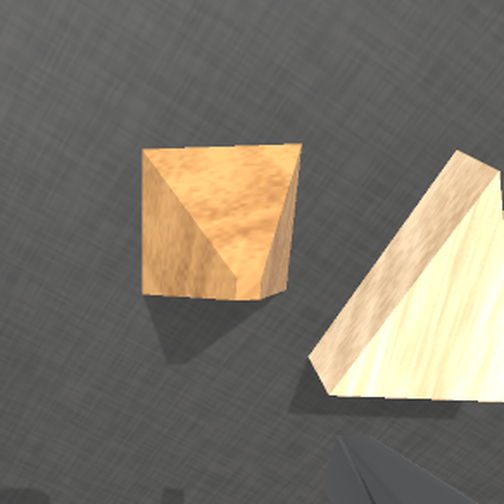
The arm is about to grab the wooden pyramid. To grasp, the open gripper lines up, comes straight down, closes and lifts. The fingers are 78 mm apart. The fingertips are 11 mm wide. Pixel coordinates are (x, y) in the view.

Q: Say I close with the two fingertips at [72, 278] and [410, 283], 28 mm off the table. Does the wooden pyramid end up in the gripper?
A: Yes
